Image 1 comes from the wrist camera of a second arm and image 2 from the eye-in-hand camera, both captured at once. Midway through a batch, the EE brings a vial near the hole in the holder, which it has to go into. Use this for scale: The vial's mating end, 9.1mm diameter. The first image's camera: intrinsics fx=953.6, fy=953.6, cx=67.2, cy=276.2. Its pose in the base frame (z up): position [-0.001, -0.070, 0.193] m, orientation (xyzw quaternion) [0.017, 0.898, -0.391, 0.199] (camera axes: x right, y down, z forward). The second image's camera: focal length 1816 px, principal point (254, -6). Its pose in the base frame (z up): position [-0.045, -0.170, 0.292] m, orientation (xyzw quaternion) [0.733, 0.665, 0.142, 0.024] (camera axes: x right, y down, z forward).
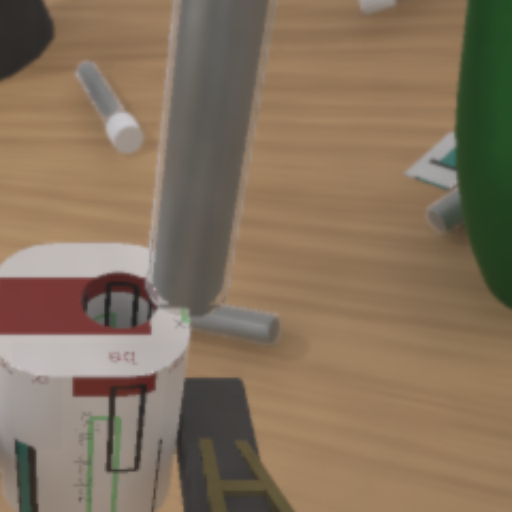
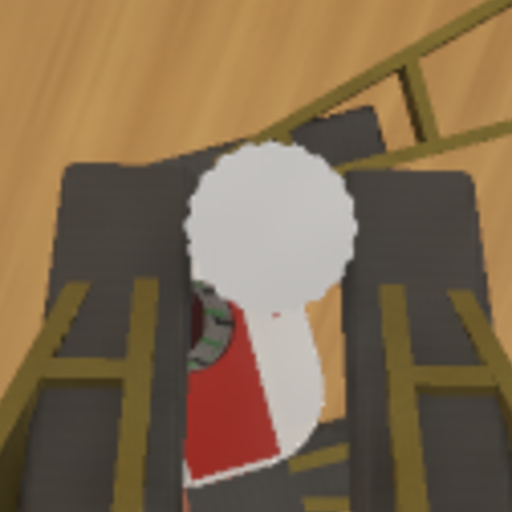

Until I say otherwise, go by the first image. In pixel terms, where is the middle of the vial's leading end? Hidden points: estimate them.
(185, 293)
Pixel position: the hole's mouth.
(119, 299)
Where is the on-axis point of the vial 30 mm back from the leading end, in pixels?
(219, 37)
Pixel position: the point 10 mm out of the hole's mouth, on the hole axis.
(123, 239)
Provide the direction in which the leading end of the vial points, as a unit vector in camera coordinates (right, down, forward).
[-0.03, 0.79, 0.61]
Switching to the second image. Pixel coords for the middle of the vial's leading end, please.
(257, 241)
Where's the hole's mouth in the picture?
(189, 325)
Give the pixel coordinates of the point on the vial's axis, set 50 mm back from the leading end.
(267, 231)
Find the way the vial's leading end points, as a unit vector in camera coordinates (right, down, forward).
[-0.01, 0.15, 0.99]
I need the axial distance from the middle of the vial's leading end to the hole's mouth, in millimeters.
9 mm
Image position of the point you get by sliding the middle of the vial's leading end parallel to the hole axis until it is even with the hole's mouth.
(245, 243)
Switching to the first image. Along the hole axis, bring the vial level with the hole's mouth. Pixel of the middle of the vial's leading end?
(179, 348)
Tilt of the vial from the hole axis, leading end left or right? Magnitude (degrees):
Left, 1°
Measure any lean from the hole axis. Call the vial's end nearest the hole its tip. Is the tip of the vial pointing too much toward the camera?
Yes
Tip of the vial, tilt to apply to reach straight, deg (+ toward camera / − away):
-7°
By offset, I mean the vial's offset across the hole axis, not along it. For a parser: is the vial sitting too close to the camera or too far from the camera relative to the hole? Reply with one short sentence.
It is too close to the camera.
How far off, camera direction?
7 mm too close to the camera.
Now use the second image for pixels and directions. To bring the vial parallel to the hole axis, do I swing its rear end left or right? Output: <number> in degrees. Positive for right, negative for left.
+7
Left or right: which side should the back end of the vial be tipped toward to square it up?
Right
